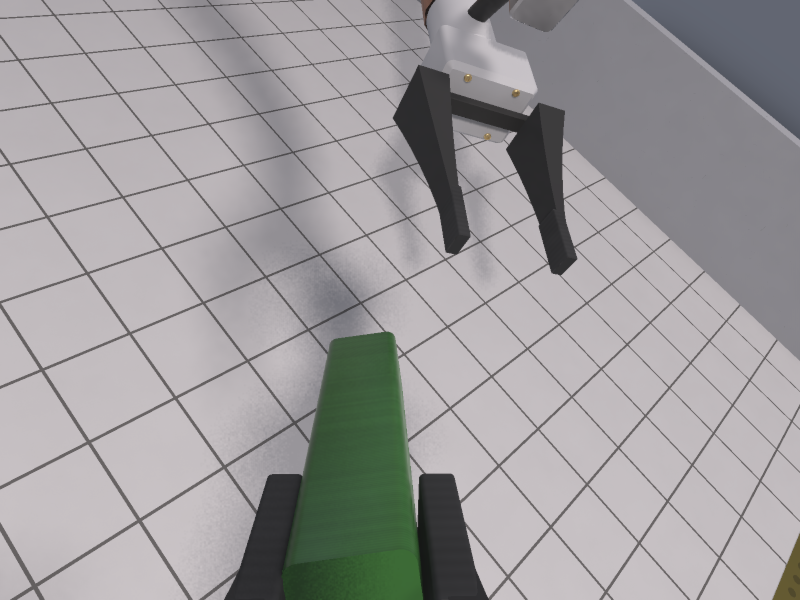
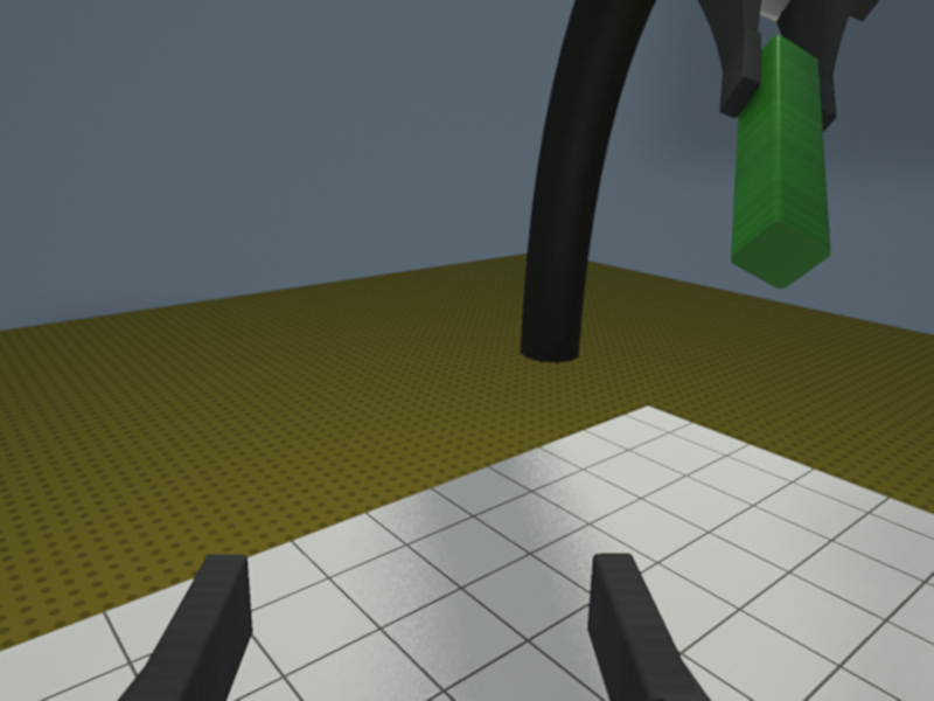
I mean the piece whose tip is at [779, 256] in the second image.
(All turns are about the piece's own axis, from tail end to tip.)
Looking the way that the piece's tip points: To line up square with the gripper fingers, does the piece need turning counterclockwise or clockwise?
clockwise
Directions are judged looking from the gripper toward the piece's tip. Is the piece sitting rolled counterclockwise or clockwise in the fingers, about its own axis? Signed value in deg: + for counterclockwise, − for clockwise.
+9
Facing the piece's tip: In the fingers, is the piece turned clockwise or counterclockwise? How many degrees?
9 deg clockwise
